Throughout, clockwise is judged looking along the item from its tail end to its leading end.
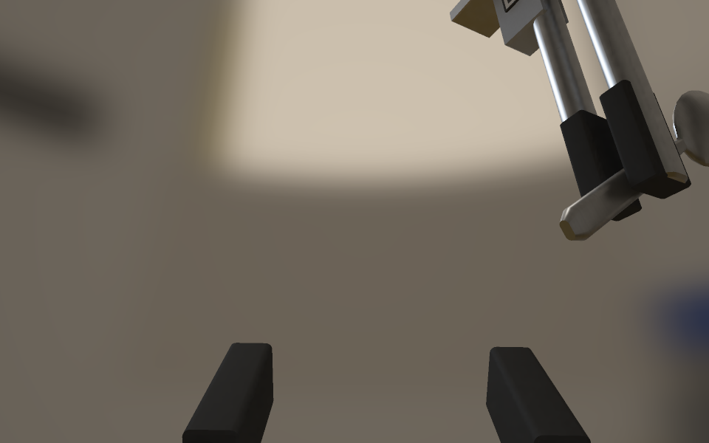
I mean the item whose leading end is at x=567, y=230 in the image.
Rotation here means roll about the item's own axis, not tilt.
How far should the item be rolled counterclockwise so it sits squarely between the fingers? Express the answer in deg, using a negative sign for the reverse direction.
-6.5
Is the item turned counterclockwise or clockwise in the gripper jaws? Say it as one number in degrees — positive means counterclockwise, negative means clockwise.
6.5
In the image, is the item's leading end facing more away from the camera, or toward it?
Toward
